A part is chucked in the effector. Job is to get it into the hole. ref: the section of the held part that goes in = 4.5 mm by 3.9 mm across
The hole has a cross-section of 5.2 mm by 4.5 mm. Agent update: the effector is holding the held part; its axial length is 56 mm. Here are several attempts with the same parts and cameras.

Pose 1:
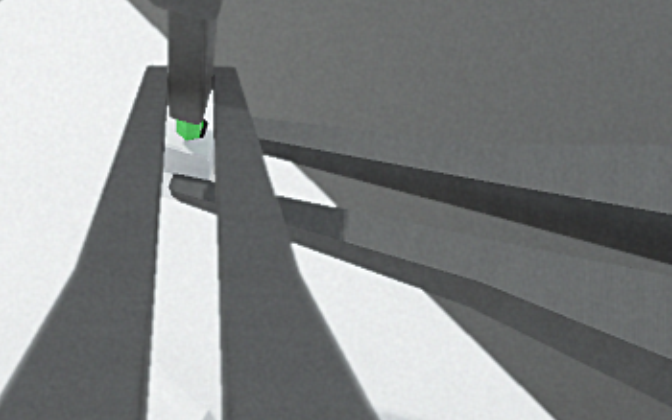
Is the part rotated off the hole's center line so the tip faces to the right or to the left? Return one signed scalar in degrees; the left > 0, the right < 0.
0

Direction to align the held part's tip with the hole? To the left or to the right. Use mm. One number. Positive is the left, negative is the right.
-0.5

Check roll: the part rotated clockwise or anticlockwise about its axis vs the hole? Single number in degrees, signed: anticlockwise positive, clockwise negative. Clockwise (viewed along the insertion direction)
2

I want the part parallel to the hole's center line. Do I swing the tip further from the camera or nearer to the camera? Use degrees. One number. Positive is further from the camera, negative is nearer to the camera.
0
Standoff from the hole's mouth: 2.9 mm

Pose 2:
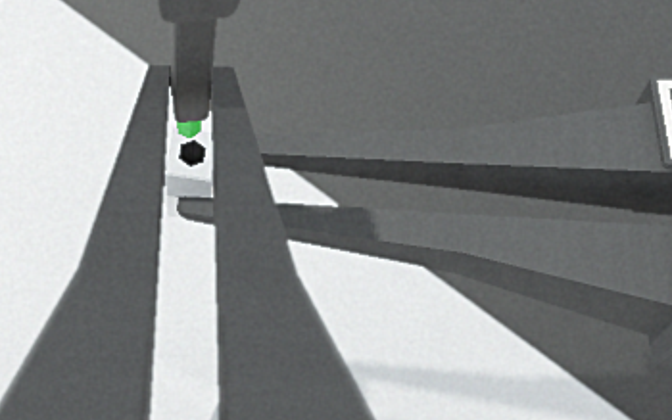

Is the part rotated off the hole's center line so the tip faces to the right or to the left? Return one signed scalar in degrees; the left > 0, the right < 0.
0

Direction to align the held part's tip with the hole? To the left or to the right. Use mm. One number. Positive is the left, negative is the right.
-0.7

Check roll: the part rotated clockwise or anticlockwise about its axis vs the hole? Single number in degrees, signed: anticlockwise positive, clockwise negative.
15

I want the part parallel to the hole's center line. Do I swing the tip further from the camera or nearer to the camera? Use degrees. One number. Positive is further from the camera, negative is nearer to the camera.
0
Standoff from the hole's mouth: 20.5 mm

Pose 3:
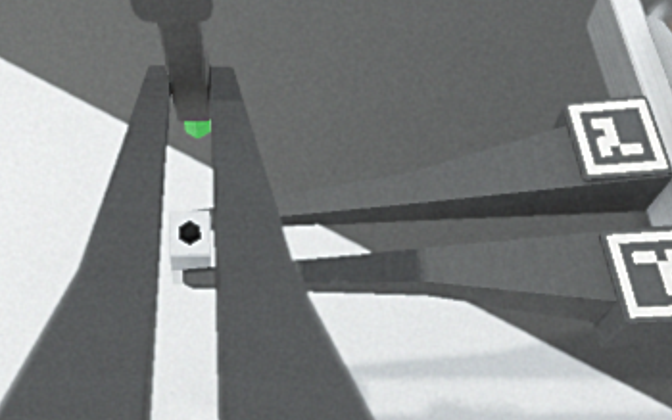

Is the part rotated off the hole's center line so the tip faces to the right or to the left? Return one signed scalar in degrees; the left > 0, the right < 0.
-3

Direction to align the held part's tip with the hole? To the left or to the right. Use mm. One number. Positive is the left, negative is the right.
2.3

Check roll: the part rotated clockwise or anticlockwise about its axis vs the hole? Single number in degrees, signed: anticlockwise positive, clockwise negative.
-2

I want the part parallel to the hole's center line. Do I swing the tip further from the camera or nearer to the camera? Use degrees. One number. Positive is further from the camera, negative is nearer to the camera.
0
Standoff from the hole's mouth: 50.6 mm

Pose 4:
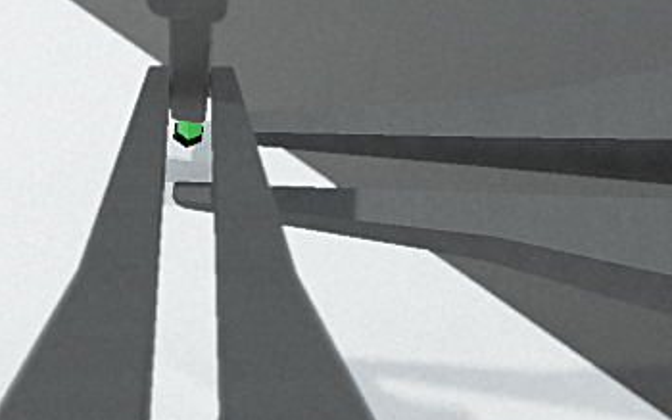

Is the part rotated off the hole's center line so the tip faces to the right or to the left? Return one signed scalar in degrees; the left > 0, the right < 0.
0

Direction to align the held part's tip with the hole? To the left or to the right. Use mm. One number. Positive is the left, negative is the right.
0.3

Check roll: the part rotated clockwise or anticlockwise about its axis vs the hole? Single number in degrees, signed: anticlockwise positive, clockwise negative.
0

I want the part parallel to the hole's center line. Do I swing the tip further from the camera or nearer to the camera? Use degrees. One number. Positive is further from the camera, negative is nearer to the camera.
0
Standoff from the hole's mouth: 2.2 mm

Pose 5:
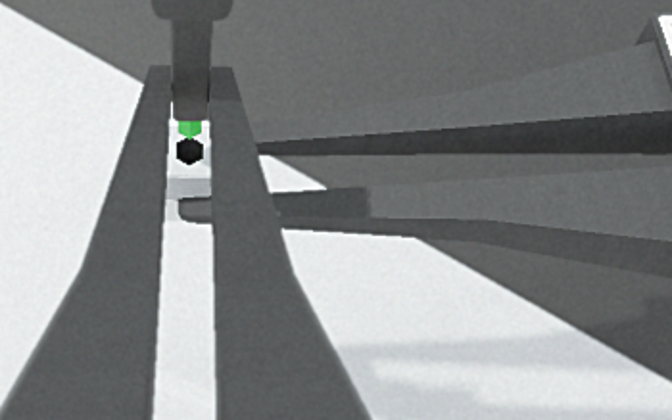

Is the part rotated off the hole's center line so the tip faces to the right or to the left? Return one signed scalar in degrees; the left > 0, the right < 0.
0

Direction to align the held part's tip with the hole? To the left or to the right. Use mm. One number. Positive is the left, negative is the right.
0.0

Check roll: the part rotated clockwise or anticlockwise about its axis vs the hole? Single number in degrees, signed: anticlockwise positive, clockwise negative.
0

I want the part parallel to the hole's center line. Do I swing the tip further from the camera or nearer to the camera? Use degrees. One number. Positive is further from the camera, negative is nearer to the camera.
0
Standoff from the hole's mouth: 10.1 mm

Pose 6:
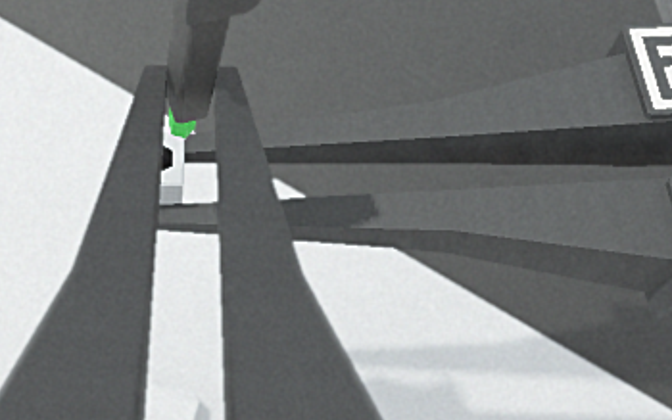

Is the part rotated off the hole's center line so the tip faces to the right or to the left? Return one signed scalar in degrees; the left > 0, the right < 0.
2

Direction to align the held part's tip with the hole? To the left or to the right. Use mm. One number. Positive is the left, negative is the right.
3.5

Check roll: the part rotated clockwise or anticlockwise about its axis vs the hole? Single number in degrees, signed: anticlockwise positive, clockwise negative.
17

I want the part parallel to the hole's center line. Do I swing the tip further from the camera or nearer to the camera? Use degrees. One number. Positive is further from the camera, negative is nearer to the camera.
0
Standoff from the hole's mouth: 9.3 mm

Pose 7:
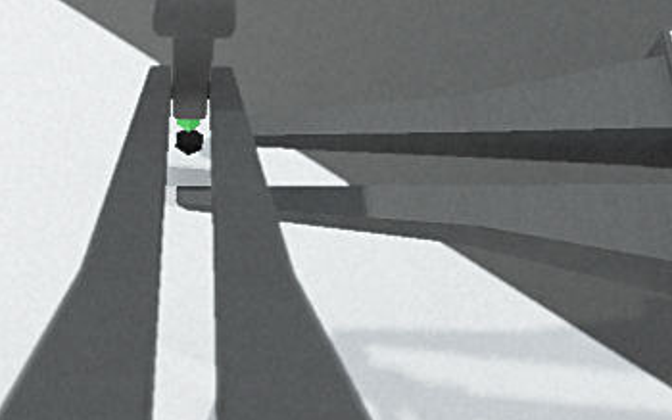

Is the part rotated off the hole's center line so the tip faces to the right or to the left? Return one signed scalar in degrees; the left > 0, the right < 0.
0

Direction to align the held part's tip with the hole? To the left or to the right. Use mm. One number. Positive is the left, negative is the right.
-0.2

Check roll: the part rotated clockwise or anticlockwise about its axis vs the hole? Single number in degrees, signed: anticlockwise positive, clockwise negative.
3

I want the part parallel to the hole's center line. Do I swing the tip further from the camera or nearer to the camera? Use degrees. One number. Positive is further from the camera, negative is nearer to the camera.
-3
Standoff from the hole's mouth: 10.1 mm

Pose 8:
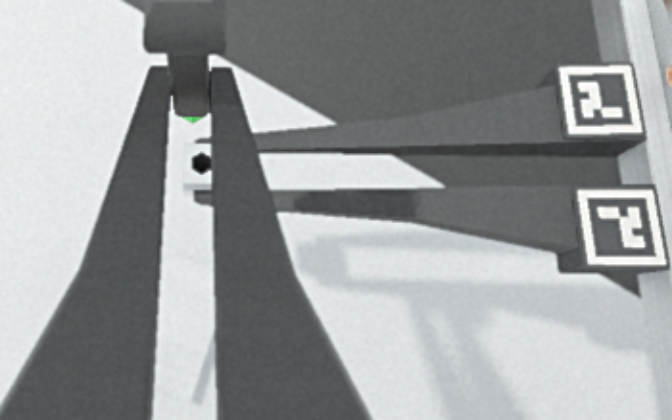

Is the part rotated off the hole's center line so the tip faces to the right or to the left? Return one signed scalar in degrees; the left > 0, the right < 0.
-1

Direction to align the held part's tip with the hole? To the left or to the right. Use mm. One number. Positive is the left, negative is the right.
-2.5

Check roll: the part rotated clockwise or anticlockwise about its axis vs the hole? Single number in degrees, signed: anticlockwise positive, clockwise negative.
0

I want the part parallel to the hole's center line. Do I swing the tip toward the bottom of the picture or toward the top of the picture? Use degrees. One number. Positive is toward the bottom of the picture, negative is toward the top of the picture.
-3

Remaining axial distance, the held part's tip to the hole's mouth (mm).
Unclear when looking along the axis: about 45 to 66 mm. A side view would settle it.
